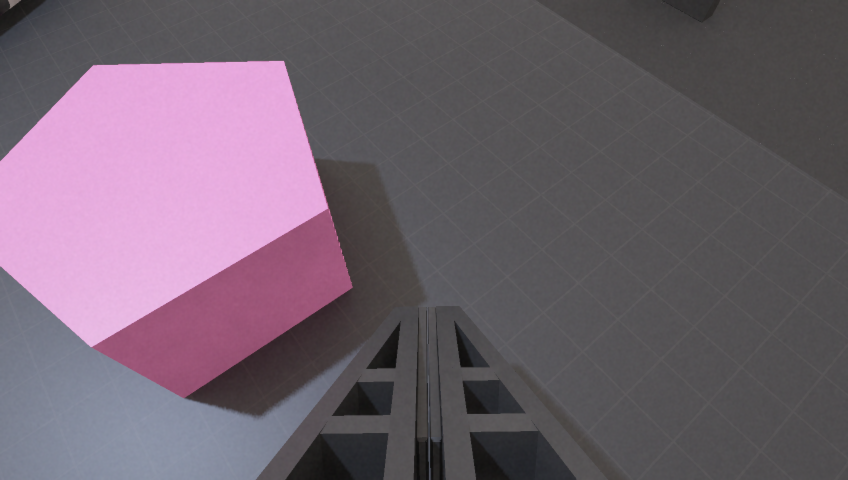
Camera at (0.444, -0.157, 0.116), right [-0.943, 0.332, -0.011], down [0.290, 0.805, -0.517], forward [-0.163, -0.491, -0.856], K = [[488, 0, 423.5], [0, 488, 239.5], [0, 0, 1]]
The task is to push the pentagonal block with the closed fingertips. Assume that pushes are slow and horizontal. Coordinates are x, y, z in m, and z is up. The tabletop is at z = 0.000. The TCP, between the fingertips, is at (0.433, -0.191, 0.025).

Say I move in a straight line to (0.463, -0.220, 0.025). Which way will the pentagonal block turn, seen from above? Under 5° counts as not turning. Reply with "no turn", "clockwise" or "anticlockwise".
no turn
